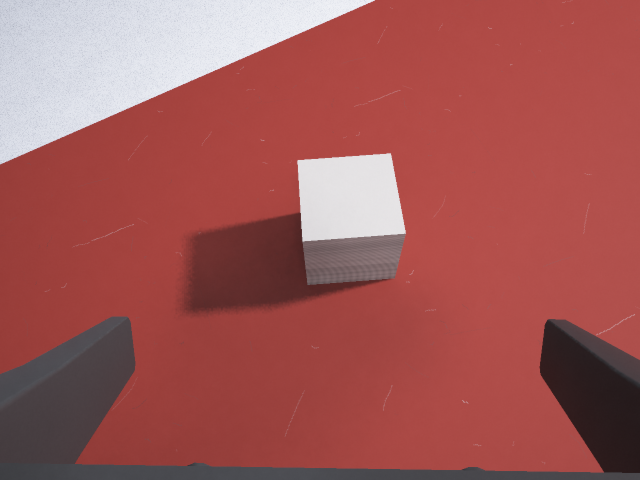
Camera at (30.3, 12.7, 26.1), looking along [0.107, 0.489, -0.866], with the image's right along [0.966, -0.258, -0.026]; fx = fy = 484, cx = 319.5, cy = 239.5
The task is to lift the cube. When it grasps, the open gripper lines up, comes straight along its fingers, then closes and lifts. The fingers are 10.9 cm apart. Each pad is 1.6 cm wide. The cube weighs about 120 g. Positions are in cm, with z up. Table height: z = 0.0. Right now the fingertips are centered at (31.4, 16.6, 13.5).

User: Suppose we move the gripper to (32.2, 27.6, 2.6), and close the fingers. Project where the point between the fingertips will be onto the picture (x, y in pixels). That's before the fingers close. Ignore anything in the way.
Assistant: (295, 220)

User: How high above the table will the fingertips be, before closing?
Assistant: 2.6 cm

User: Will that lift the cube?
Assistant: No
